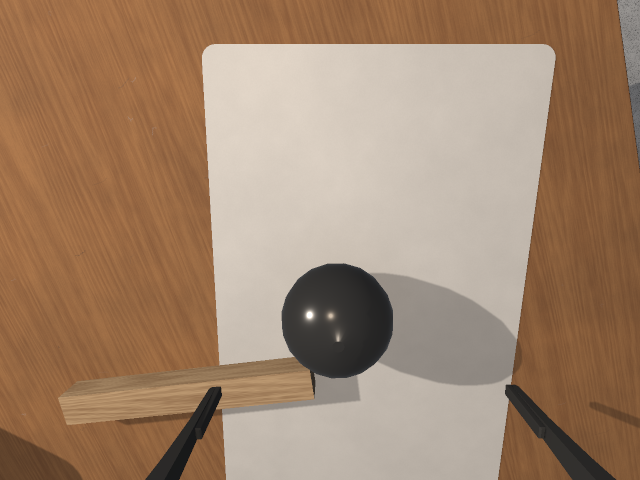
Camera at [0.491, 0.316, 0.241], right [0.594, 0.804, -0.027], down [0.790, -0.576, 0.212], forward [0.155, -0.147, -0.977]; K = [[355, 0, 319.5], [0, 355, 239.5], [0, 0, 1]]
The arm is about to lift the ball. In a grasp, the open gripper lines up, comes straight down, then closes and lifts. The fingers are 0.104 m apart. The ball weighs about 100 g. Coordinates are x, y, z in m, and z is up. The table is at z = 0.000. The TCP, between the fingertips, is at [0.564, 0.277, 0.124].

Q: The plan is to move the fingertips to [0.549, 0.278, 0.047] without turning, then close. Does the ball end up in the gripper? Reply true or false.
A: false
